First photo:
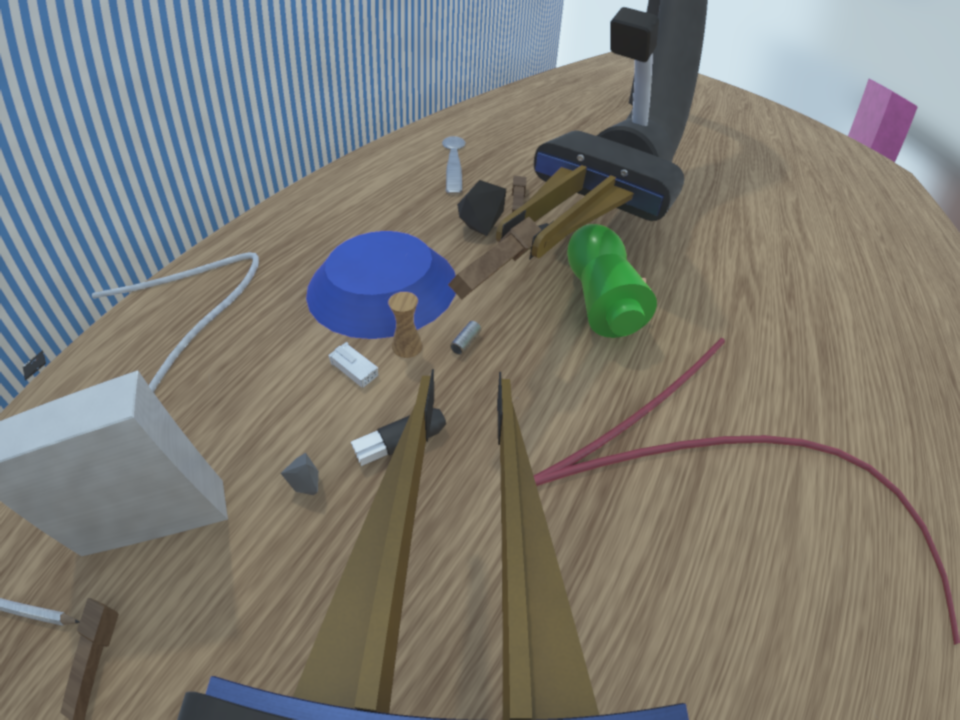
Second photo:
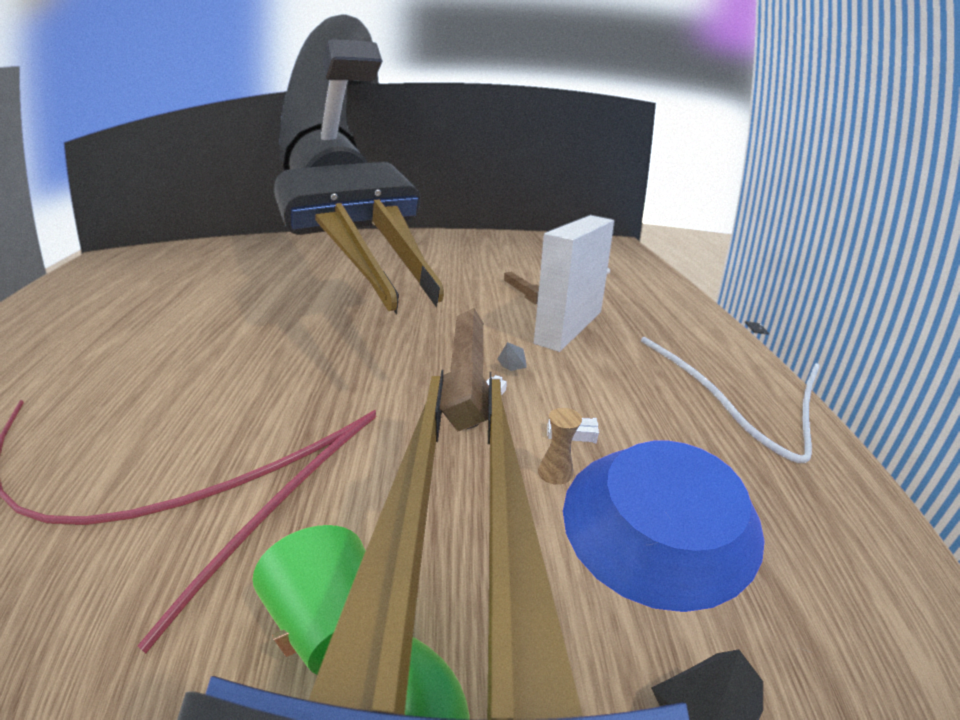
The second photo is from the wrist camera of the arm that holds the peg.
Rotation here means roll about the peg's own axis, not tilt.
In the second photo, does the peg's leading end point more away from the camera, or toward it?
away

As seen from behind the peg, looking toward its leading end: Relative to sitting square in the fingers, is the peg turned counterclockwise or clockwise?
counterclockwise

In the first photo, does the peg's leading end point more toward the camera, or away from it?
toward

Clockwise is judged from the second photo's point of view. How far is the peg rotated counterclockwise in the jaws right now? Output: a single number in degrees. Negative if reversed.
31
